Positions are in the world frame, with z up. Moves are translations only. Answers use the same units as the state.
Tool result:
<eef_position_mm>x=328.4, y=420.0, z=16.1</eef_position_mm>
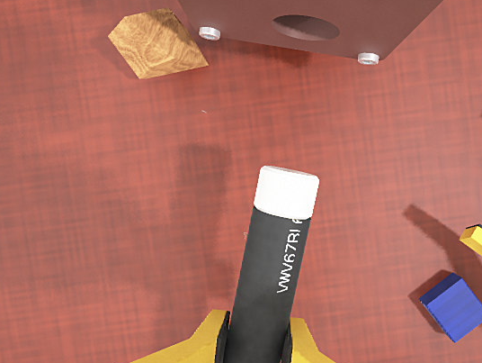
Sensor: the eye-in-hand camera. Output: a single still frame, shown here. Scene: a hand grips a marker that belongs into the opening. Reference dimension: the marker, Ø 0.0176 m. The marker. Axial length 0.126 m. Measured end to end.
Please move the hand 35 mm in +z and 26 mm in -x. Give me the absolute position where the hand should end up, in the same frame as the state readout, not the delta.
x=302.4, y=420.0, z=51.1
